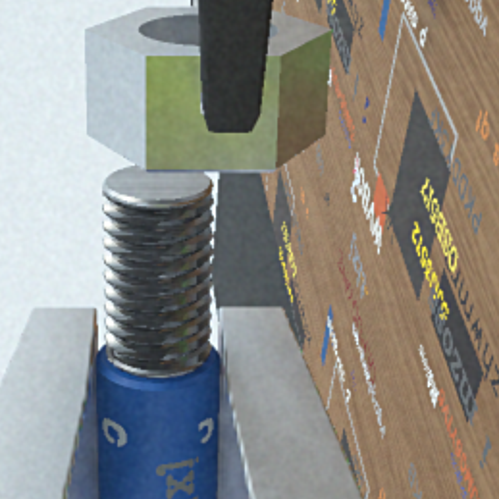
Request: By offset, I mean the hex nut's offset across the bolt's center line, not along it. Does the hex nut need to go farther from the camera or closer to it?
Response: Farther from the camera, by 9.7 mm.
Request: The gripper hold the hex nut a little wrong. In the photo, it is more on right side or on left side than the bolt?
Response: Right side
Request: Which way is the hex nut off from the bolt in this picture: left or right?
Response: right
